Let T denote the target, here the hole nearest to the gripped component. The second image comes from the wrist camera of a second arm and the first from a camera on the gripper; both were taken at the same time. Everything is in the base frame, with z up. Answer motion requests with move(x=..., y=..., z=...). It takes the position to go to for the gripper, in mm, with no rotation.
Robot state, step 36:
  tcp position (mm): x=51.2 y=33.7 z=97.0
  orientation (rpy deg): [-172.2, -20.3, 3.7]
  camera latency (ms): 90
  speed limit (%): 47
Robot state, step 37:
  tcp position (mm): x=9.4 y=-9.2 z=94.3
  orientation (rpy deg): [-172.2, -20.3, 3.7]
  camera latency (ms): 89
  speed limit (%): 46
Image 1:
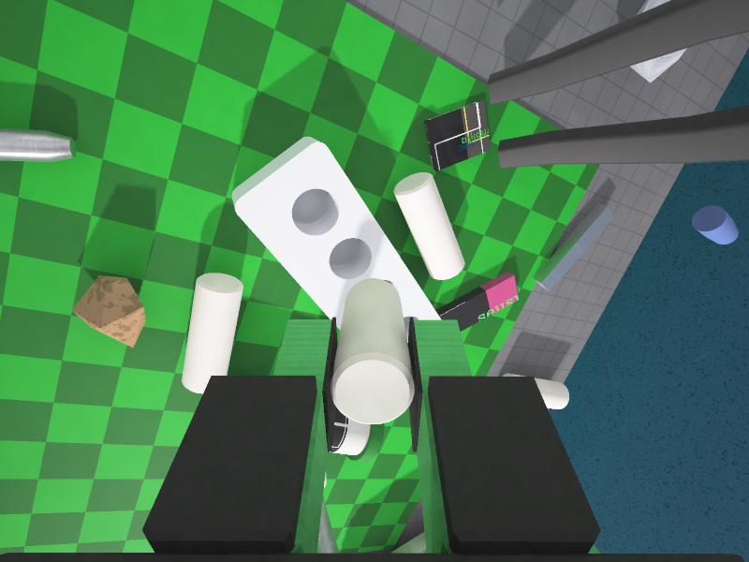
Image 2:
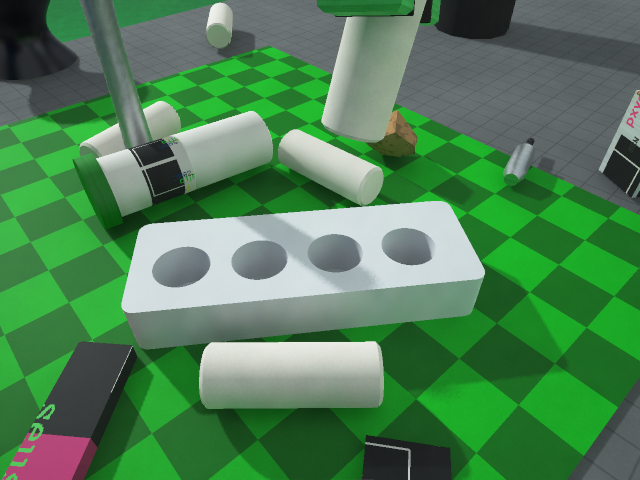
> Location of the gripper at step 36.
x=51.2 y=33.7 z=97.0
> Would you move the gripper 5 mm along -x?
move(x=4.4, y=-9.2, z=94.3)
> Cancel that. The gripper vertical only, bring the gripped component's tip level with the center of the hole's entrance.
move(x=9.4, y=-9.2, z=49.2)
